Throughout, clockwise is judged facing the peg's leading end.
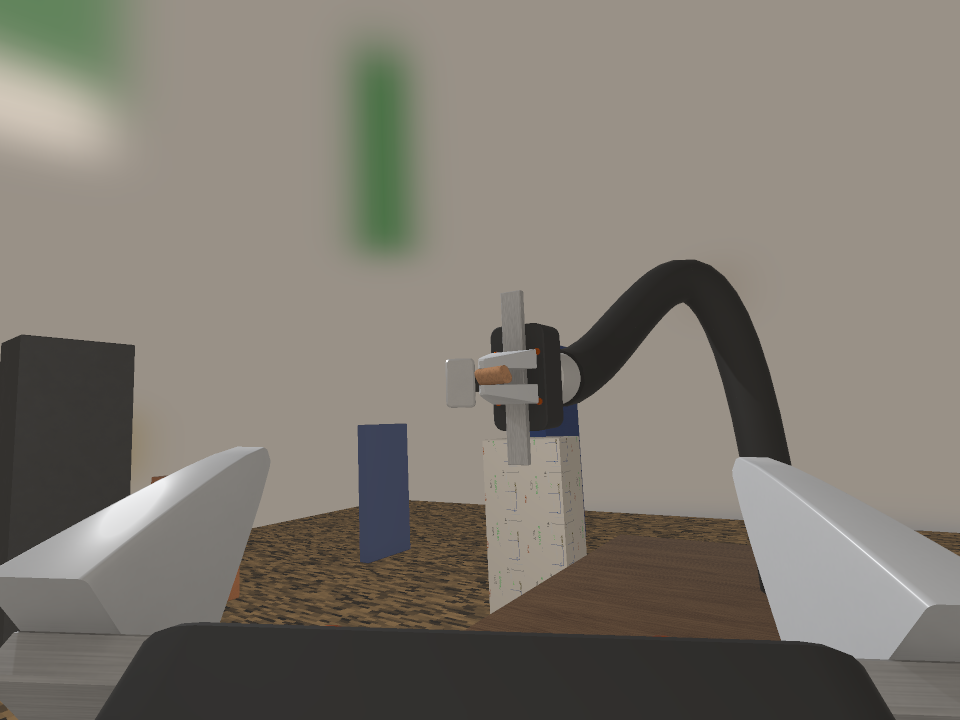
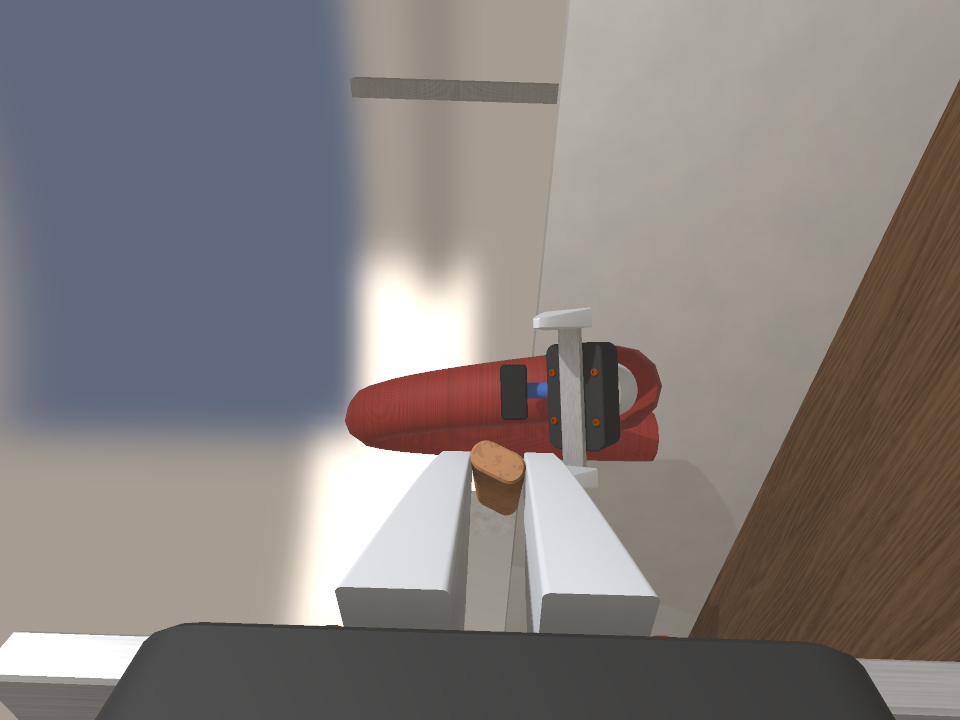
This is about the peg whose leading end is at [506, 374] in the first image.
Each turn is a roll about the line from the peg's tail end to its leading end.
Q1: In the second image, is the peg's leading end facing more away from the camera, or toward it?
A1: Away
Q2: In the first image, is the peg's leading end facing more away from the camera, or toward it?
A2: Toward
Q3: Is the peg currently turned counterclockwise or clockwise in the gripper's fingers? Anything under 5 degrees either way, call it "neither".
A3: Counterclockwise
